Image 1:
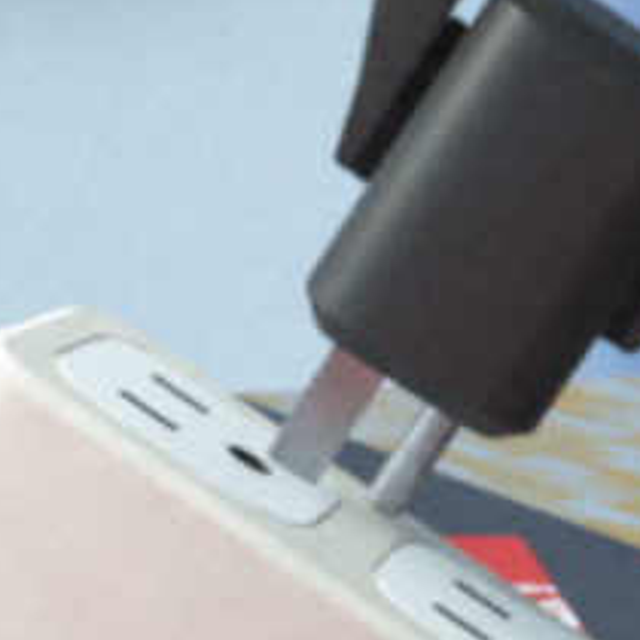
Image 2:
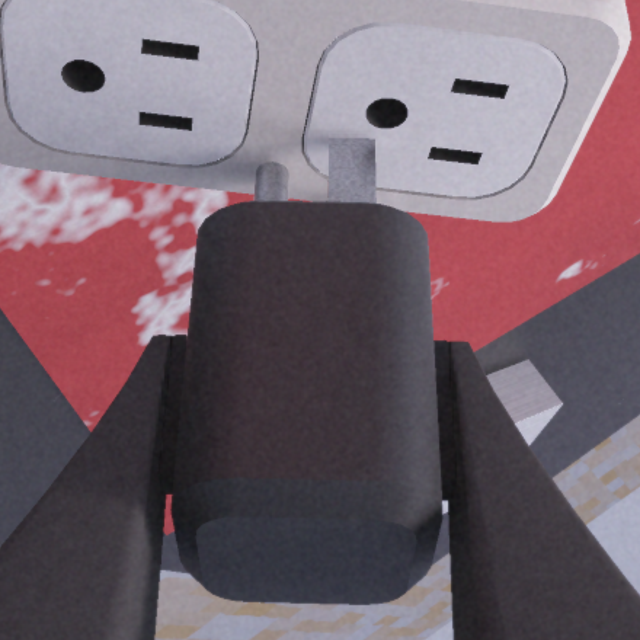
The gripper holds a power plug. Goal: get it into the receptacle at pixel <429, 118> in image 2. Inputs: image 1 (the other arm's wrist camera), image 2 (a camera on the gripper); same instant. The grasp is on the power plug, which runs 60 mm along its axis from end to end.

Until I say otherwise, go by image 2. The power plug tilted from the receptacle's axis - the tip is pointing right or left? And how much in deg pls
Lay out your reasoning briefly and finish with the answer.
Tip at (313, 172)
50 mm back along its center line: (307, 483)
If it were straight, that would be at (306, 487)
The difference has a component of 1.0 px right
At about 8.47 px/mm, that's 1.0 / 8.47 = 0.1 mm
Its rear end leans asin(0.1 / 50) = 0° that way
Final answer: 0°
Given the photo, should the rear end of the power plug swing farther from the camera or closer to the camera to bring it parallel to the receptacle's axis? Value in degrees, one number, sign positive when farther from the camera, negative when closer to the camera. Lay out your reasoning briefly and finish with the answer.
If it were straight, the power plug would be seen about 47° from end-on
It's seen about 46° from end-on
Its rear end leans 47 - 46 = 1° closer to the camera, so its tip points farther from the camera
Final answer: 1
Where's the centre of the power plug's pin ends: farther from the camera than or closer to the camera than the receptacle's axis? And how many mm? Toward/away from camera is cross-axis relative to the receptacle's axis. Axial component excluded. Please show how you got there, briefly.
Image 2: tip at (313, 172), receptacle at (429, 118)
Image 1: tip at (336, 480), receptacle at (204, 429)
Let g be the gap along the axis, d the offset away from image 2's camera, and s the offset to the right in image 2
s ≈ -16.1 mm
In image 2 it looks 6.1 mm out along the axis: 0.71 g + 0.7 d + 0.05 s = 6.1
In image 1 it looks 3.1 mm out along the axis: 0.96 g + 0.26 d - 0.02 s = 3.1
Solving: g = 0.3 mm, d = 9.6 mm
Final answer: Farther, 9.6 mm
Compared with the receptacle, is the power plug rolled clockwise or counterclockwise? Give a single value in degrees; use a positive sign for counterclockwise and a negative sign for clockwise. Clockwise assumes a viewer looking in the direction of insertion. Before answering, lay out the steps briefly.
Across its tip, its midline runs from (256, 170) to (371, 173)
Matched to the receptacle, that would run from (256, 165) to (370, 178)
So it's rolled about 8° counterclockwise
Final answer: 8
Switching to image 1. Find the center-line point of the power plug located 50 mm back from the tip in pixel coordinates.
(578, 113)
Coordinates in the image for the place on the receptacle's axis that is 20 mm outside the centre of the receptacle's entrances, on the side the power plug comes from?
(302, 278)
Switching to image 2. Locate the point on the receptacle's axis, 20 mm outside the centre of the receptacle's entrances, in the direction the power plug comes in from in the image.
(435, 234)
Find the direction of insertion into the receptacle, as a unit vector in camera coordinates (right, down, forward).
[0.03, -0.84, 0.55]
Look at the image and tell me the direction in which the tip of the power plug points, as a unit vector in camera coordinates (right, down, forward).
[0.03, -0.83, 0.56]
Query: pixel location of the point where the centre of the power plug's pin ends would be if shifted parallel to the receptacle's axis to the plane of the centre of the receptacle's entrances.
(313, 170)
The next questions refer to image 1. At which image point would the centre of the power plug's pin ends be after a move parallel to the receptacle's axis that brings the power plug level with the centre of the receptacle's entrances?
(334, 482)
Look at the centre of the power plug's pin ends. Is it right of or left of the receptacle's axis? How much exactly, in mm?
Right, 15.1 mm
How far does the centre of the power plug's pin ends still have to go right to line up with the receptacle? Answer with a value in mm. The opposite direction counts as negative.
-15.1
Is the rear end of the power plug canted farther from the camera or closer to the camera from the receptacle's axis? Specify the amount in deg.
Closer, 1°
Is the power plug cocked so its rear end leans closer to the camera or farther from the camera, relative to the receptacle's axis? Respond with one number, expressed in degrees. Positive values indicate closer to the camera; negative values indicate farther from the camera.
1
